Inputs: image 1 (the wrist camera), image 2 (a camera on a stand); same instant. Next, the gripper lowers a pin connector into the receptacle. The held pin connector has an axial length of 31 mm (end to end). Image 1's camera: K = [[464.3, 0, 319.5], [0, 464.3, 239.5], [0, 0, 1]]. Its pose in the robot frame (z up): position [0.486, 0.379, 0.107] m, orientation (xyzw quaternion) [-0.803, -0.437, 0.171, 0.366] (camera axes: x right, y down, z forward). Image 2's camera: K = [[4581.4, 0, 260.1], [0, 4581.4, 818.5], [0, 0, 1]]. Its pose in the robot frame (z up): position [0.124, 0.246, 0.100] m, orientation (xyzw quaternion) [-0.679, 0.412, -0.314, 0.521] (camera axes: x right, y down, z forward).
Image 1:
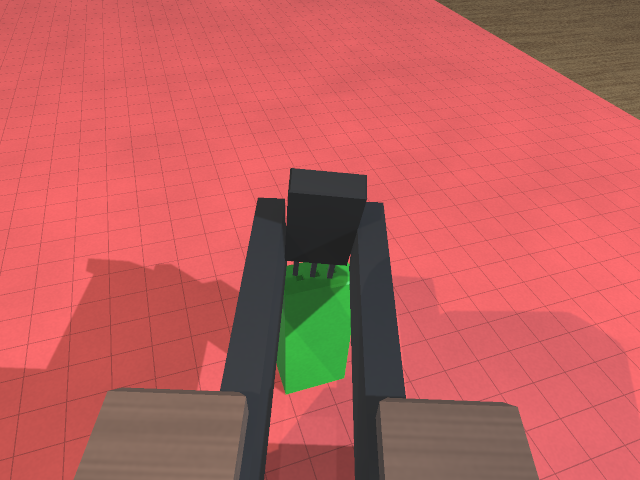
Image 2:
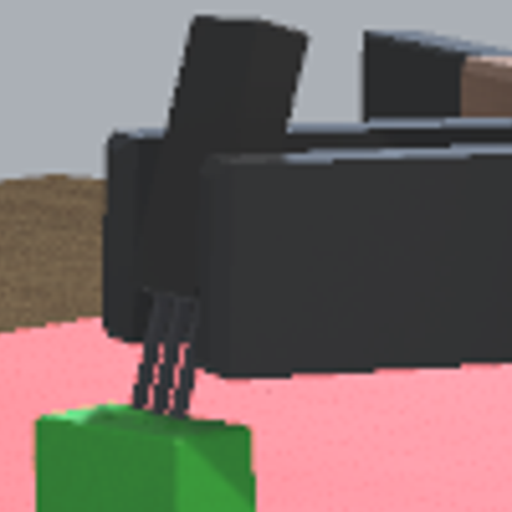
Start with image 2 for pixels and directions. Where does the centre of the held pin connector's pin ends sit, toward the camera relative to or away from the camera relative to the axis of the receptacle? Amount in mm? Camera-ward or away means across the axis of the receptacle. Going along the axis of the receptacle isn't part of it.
0 mm
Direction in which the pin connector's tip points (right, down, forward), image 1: [-0.09, 0.50, 0.86]
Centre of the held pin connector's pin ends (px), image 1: [312, 274]
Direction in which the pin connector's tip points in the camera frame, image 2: [-0.24, 0.97, 0.07]

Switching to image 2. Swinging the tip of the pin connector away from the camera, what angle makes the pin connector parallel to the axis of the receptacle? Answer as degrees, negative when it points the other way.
10

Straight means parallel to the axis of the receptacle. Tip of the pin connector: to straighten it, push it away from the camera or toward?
Away
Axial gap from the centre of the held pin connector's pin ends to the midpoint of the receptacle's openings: 1 mm
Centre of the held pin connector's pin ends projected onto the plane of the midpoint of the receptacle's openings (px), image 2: [157, 420]
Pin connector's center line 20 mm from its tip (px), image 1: [321, 222]

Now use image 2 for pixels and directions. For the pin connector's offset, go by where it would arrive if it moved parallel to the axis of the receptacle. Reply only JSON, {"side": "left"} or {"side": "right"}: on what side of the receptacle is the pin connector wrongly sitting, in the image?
{"side": "right"}

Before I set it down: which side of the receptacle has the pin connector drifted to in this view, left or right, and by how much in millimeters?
Right, 1 millimeter
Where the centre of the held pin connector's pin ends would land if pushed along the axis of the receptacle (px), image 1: [312, 276]
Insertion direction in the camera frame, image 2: [0.00, 0.97, 0.26]

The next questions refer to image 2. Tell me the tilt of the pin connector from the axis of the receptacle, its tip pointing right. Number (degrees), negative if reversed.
-14

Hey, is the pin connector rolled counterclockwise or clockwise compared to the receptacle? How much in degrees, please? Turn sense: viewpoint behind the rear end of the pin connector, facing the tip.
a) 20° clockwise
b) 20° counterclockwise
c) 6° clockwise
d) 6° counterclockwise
a
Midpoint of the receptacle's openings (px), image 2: [143, 420]
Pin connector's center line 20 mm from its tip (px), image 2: [217, 162]
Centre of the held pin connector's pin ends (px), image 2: [157, 414]
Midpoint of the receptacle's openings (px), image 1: [315, 273]
